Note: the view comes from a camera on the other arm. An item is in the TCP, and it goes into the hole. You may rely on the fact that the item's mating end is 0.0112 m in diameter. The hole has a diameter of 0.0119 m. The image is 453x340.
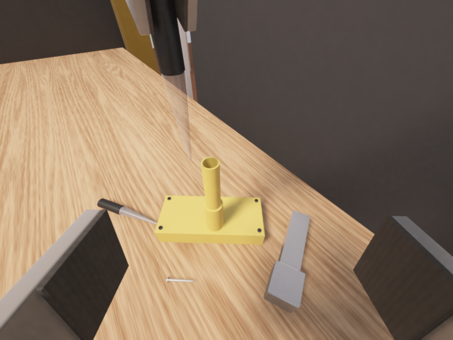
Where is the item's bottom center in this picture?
x=190, y=158
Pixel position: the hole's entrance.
x=210, y=162
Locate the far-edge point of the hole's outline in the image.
x=209, y=157
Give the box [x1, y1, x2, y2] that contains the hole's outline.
[202, 157, 217, 168]
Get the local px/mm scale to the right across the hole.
1.3
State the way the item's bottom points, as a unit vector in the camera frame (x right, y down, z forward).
[0.03, 0.75, 0.66]
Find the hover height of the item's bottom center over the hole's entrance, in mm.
14.0
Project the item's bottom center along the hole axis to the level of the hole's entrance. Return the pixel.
x=192, y=172
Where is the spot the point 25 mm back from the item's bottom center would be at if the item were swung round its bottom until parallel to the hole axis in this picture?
x=184, y=125
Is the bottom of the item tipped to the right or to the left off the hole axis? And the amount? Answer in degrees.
1 deg right
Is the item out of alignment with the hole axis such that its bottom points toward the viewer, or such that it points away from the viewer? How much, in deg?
4 deg toward
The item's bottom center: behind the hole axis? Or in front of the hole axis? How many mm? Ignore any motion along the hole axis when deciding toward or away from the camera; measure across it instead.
8.3 mm in front
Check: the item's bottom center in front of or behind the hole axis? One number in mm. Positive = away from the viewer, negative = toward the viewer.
-8.3
